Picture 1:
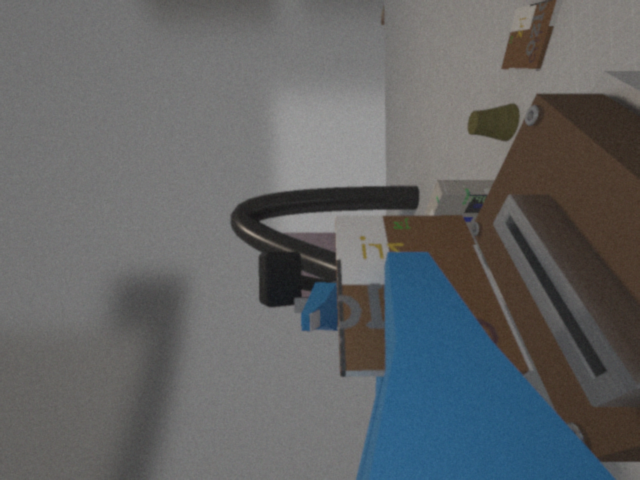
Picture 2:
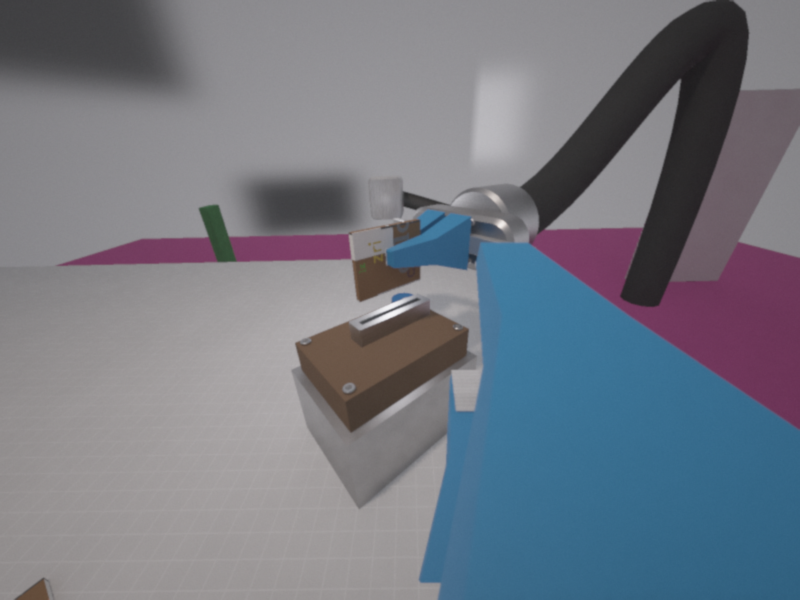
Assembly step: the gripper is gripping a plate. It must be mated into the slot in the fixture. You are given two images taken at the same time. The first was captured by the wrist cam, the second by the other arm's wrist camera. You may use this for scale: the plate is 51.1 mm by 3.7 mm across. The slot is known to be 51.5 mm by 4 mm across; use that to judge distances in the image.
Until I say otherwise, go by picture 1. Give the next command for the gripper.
It's lined up and straight, so push it straight in.
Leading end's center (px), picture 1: (488, 280)
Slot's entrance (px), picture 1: (543, 280)
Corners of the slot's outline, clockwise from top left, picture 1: (509, 214), (605, 371), (593, 377), (504, 223)
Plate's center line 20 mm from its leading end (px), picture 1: (418, 280)
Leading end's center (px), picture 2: (390, 289)
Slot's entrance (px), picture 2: (392, 309)
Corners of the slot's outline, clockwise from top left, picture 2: (358, 322), (417, 297), (421, 299), (362, 324)
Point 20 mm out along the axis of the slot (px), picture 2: (390, 283)
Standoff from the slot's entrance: 15.5 mm
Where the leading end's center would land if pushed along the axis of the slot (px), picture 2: (392, 309)
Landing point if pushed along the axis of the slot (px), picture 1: (543, 280)

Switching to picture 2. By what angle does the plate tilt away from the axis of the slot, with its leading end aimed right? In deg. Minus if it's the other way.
0
